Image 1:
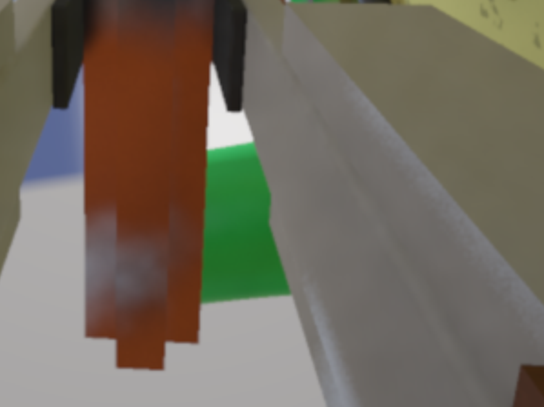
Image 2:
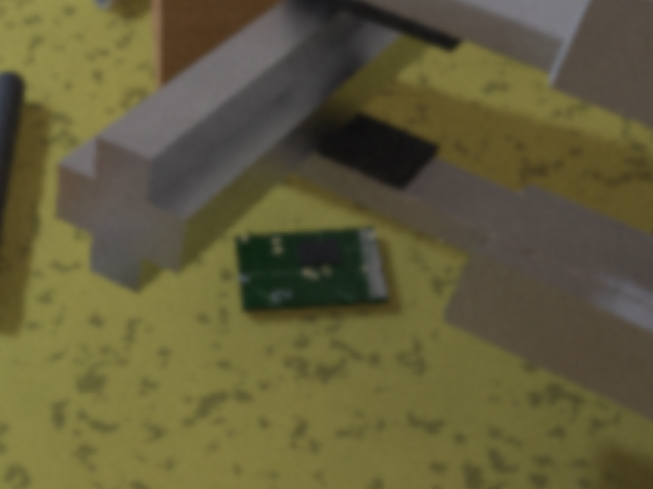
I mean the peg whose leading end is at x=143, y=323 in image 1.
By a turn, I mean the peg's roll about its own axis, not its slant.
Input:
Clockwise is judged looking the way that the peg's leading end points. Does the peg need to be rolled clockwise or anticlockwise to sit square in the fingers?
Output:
Anticlockwise
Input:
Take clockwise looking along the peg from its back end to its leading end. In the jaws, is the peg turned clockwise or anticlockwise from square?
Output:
Clockwise
